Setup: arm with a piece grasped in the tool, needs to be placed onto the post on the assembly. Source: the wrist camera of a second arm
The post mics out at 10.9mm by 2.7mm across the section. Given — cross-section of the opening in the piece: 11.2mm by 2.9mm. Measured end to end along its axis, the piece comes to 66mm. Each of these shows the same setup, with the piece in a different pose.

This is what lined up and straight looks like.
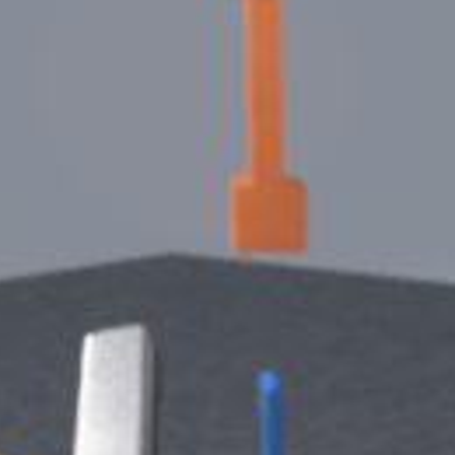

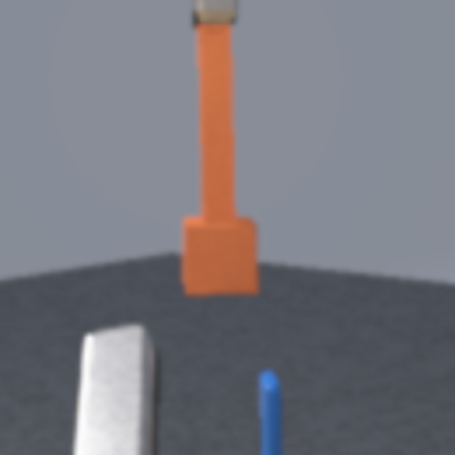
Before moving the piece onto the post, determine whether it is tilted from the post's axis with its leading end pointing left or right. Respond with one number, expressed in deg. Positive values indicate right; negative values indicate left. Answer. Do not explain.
0
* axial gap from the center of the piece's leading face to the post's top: 16.7 mm

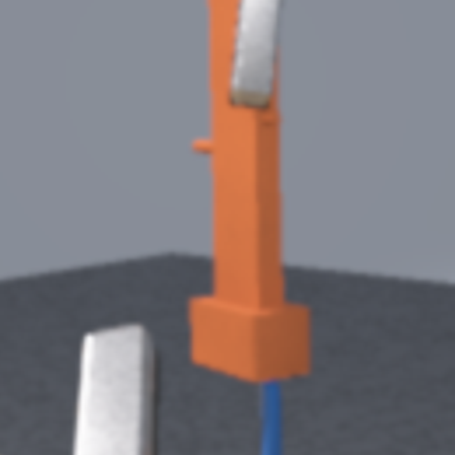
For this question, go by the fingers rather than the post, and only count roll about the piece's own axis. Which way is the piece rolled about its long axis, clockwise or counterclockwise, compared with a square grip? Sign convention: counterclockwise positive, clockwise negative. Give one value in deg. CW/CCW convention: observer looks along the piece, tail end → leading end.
30
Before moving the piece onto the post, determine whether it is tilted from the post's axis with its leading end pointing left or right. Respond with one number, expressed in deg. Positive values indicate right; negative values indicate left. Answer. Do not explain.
0
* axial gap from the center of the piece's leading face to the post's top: 1.9 mm

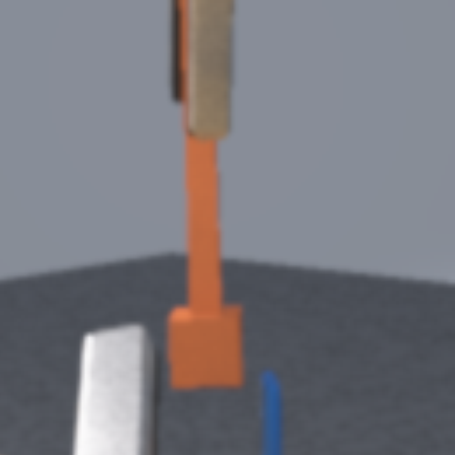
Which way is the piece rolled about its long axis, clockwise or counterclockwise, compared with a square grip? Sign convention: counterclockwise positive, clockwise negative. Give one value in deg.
-10
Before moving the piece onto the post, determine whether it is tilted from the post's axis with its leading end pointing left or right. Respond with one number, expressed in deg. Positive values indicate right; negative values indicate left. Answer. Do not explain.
1
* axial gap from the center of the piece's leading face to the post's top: 1.0 mm

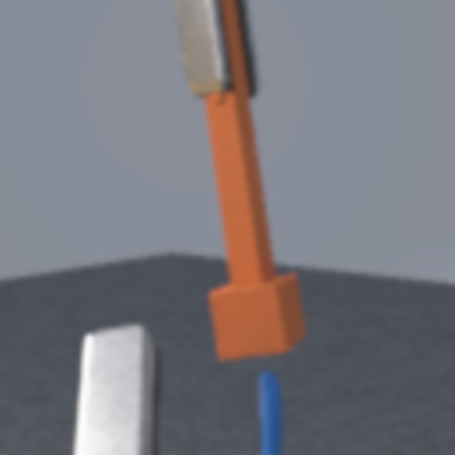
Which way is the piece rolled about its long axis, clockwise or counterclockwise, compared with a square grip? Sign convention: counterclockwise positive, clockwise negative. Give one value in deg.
3
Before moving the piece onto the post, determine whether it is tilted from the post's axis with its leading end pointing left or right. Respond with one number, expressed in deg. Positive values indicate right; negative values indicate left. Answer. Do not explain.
7
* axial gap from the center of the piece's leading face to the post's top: 5.5 mm

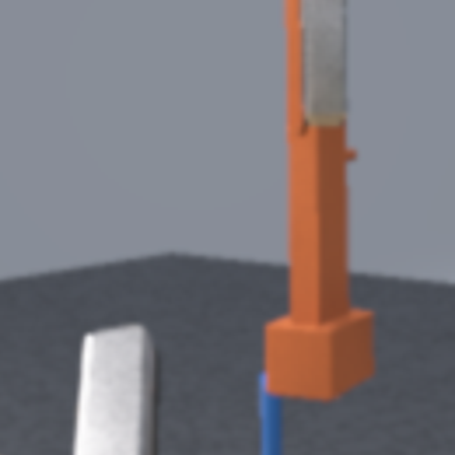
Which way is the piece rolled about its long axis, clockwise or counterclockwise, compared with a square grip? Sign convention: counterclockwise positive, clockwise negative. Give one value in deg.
-30
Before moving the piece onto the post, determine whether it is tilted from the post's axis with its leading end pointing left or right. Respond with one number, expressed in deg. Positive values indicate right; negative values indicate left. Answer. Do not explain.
0
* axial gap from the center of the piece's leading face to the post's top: 0.2 mm

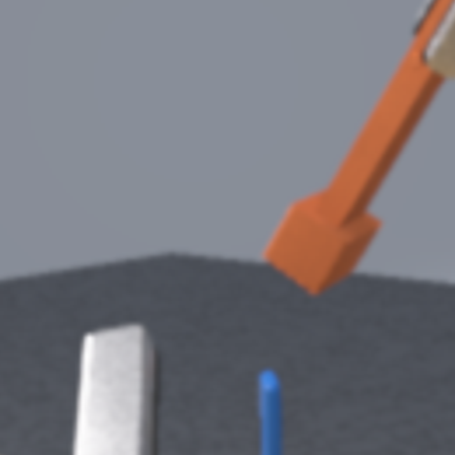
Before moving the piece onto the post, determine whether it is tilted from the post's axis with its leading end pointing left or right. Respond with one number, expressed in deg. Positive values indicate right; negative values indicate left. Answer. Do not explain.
-29
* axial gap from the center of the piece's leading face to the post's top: 18.3 mm

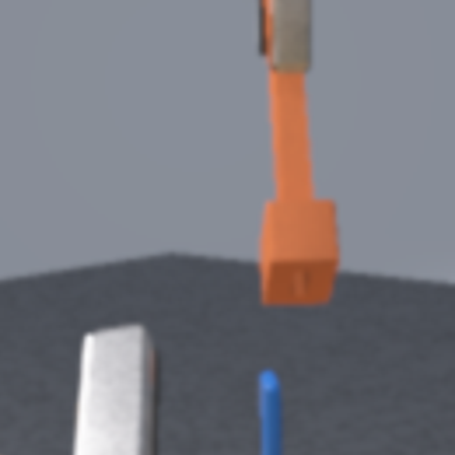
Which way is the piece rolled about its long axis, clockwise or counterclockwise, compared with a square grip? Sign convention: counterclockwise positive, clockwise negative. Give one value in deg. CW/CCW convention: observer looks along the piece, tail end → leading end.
0
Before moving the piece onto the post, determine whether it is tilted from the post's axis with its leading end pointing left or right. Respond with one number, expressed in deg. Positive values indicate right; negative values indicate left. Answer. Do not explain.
2
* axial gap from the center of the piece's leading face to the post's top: 16.1 mm
